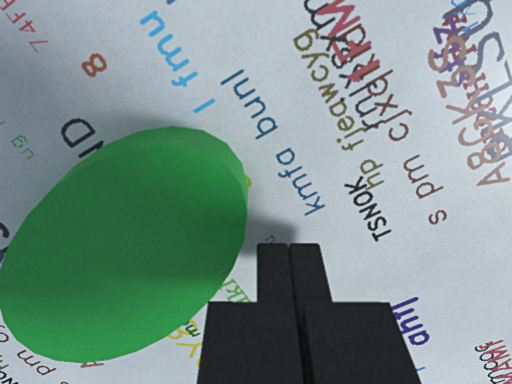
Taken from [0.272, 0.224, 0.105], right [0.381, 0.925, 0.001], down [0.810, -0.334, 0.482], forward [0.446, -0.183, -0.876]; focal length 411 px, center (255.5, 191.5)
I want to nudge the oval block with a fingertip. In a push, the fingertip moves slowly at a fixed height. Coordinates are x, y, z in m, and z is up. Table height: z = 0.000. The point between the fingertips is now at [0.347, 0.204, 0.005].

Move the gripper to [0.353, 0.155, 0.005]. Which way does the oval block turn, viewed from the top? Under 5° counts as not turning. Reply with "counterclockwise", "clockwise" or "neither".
clockwise
